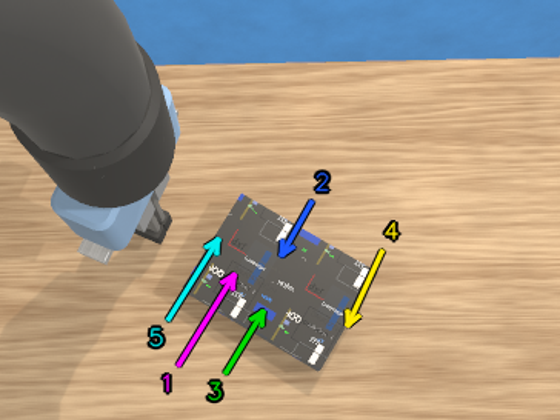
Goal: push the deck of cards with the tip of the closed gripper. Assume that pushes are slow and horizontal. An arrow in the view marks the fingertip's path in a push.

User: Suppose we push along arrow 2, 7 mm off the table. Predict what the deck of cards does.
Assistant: It slides, and turns counterclockwise by about 10° (seen from above).
